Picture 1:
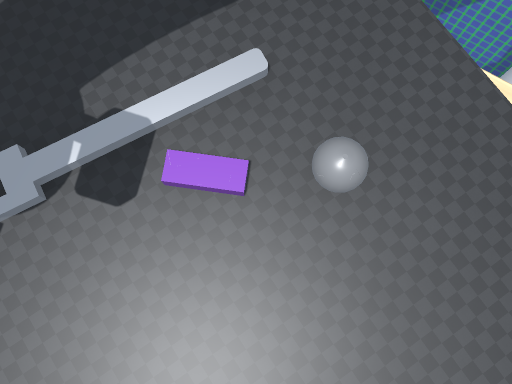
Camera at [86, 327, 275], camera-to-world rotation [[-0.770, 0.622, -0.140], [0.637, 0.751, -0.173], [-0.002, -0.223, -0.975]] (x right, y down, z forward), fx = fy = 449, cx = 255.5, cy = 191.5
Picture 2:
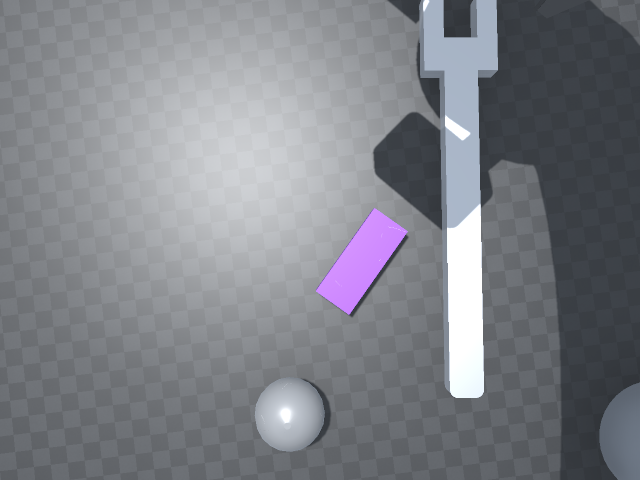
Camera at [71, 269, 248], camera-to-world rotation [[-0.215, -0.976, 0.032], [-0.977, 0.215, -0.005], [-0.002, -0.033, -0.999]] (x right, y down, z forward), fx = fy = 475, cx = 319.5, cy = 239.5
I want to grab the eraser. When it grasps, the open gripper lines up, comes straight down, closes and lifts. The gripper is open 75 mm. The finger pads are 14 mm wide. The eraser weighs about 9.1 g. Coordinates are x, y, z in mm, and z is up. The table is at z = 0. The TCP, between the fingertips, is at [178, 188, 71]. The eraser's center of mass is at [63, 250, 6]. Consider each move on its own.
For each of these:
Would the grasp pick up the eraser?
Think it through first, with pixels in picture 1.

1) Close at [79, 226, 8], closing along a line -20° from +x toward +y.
Open fingertips: [103, 178] and [219, 139]
Their height above the table: 8 mm
Way in: clear.
The fingers overlap it by 3 mm from their tips.
They only catch its edge, so the first finger pushes it aside.
Answer: No

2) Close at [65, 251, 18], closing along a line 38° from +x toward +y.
Open fingertips: [186, 232] and [218, 113]
Their height above the table: 18 mm
Way in: clear.
Between the pads: nothing. They close 7 mm short of it.
Answer: No

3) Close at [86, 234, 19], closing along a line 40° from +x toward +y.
Open fingertips: [142, 233] and [170, 113]
Their height above the table: 19 mm
Way in: clear.
Between the pads: nothing. They close 7 mm short of it.
Answer: No
